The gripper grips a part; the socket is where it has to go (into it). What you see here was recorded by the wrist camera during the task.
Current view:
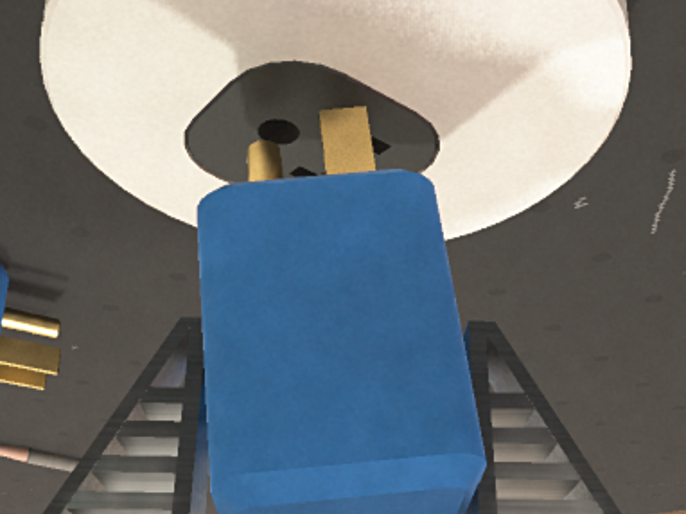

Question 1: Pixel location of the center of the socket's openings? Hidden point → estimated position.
(311, 147)

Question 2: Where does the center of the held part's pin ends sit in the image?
(305, 145)

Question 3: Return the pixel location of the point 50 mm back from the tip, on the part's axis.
(344, 480)

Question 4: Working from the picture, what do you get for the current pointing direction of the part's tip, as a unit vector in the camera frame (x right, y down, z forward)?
[-0.10, -0.90, 0.42]

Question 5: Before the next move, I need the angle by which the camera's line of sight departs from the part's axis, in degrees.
49°

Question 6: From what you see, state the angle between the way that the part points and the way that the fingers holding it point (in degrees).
8°

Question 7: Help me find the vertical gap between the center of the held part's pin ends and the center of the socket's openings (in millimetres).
3.9 mm

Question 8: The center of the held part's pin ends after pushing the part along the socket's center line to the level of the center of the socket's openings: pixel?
(306, 122)

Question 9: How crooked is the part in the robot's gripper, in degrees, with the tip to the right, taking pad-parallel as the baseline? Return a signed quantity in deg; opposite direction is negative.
-7

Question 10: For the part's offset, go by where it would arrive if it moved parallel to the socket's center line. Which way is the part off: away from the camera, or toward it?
toward

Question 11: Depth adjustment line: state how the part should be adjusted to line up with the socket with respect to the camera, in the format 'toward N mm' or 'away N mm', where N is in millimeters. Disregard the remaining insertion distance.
away 5.9 mm

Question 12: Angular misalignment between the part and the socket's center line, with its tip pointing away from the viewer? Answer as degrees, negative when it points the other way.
6

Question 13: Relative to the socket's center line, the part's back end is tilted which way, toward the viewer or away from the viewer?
toward

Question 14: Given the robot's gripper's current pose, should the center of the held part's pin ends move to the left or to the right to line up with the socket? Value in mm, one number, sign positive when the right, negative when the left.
0.9

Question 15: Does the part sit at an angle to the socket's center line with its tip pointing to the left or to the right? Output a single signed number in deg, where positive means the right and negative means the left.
-7

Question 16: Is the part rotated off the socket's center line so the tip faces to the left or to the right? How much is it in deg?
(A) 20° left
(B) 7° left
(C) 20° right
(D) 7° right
B

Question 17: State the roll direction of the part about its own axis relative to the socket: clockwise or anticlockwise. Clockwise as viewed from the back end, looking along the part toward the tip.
anticlockwise

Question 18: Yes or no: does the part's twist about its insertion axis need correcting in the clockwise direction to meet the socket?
Yes
